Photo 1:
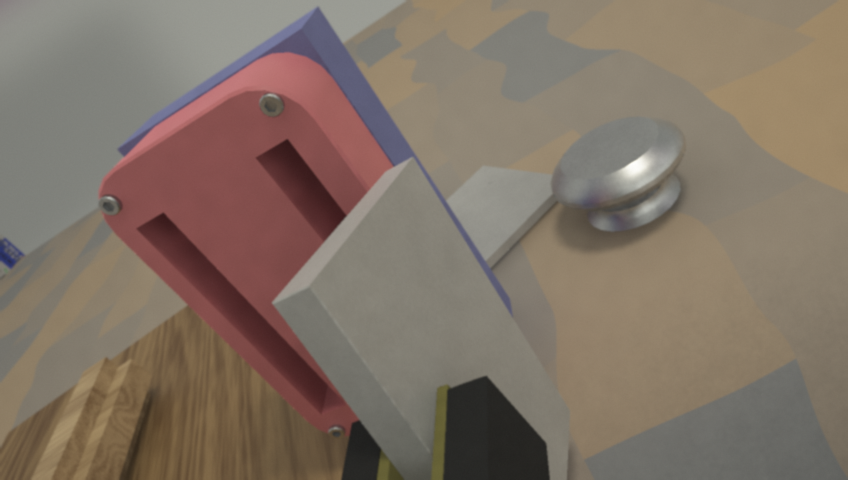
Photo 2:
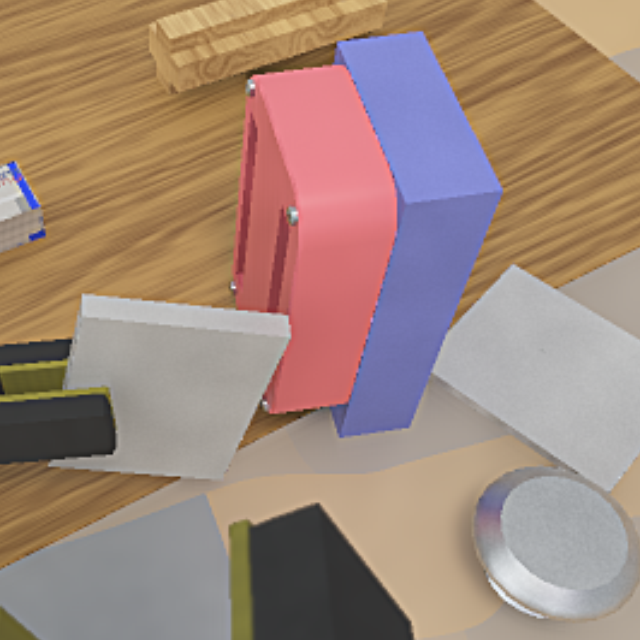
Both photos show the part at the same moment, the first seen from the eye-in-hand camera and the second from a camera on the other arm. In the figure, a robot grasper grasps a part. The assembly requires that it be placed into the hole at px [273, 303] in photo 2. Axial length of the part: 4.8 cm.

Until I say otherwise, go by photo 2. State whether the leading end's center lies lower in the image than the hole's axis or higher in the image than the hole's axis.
Lower
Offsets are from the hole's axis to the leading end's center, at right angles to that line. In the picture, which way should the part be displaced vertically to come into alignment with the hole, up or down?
Up
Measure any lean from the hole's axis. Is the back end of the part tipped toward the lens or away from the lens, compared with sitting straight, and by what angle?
Toward the lens, 5.5°
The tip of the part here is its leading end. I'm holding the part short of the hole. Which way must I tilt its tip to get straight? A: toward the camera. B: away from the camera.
A
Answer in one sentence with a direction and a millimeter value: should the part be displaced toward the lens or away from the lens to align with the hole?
It should be displaced 0.6 mm away from the lens.
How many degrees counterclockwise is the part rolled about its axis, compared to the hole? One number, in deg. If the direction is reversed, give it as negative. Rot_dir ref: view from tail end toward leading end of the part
2.4
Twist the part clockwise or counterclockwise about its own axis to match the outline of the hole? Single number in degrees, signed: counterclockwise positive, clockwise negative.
-2.4
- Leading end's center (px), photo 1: (483, 297)
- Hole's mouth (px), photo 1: (366, 269)
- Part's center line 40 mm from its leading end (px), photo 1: (440, 441)
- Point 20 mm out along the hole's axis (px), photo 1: (356, 330)
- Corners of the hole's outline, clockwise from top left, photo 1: (255, 157), (287, 138), (456, 358), (428, 370)
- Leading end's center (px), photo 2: (252, 405)
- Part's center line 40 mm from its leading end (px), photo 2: (94, 391)
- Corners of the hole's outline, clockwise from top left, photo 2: (281, 204), (289, 229), (266, 385), (260, 361)
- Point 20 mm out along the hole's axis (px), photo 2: (195, 314)
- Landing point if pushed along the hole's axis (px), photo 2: (288, 399)
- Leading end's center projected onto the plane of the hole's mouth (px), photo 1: (480, 270)
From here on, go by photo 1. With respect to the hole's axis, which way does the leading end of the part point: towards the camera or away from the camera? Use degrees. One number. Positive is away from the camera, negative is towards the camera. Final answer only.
5.5
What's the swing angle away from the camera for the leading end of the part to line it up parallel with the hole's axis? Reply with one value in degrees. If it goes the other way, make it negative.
-5.5
